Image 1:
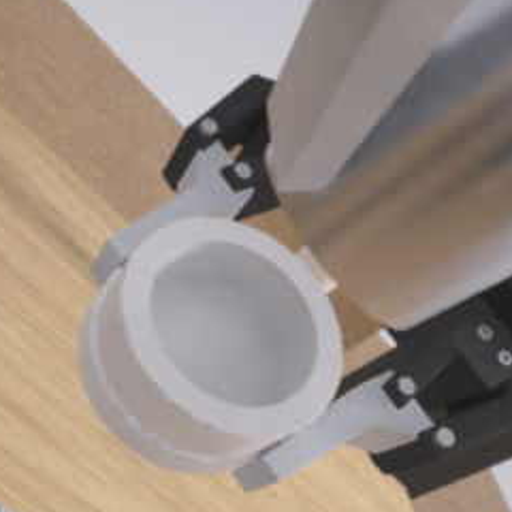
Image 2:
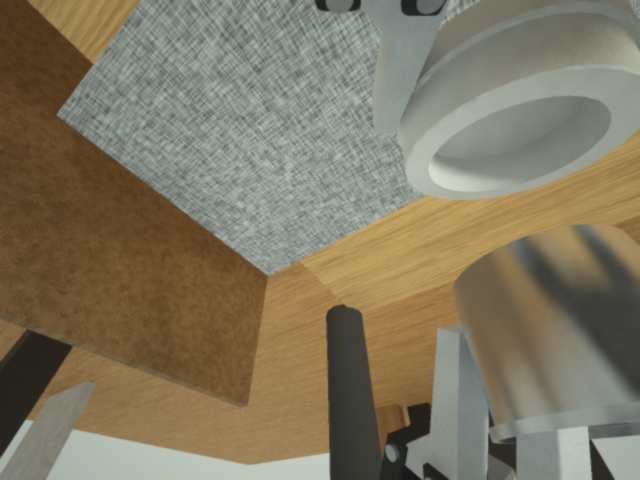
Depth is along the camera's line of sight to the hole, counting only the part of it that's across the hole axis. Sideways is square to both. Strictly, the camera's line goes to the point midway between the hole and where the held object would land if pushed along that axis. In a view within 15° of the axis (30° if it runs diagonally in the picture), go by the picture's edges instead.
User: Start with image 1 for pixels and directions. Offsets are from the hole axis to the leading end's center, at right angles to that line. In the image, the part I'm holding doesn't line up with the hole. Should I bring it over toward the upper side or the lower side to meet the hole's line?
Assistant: upper

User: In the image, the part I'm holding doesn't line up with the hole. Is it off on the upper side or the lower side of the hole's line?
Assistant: lower

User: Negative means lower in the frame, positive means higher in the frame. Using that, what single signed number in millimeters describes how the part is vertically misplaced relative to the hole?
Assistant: -0.8 mm

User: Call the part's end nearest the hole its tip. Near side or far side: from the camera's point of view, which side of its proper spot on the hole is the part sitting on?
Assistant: Near side

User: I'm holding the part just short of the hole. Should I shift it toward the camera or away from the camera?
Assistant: I should shift it away from the camera.

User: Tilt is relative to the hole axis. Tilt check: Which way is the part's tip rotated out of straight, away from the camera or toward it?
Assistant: The tip is rotated 21° toward the camera.

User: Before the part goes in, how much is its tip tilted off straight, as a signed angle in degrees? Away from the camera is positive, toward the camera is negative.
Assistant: -21°
